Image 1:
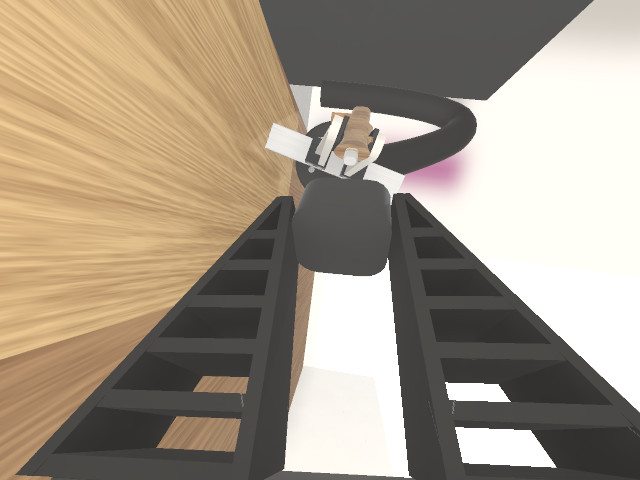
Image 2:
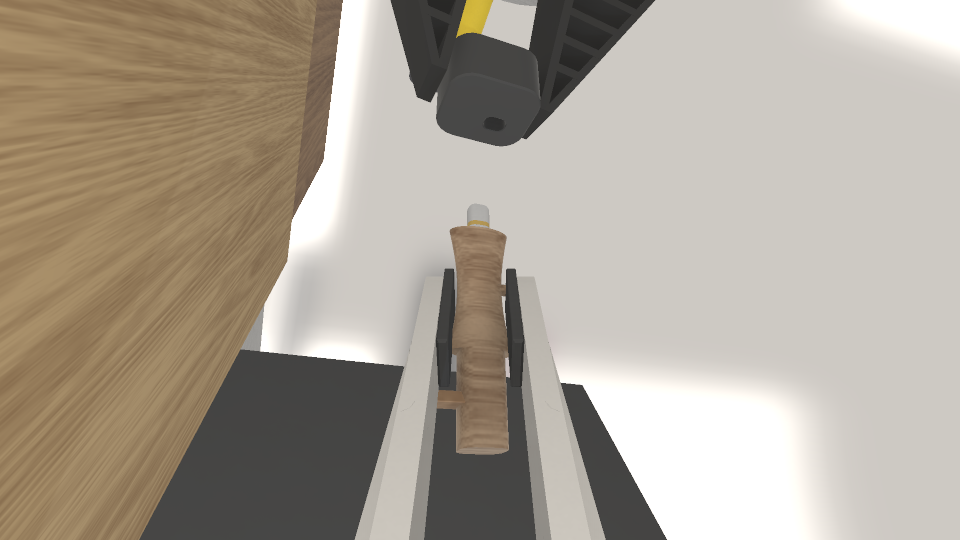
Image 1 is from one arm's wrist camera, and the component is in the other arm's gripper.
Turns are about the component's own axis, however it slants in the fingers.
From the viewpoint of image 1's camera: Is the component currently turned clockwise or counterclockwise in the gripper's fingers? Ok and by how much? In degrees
18 degrees counterclockwise

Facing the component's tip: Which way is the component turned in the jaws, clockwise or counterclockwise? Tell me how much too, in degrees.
18 degrees counterclockwise

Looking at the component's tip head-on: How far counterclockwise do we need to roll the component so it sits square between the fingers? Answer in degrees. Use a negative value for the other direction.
-18

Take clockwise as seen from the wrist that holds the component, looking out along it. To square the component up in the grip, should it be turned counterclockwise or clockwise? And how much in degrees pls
18 degrees counterclockwise
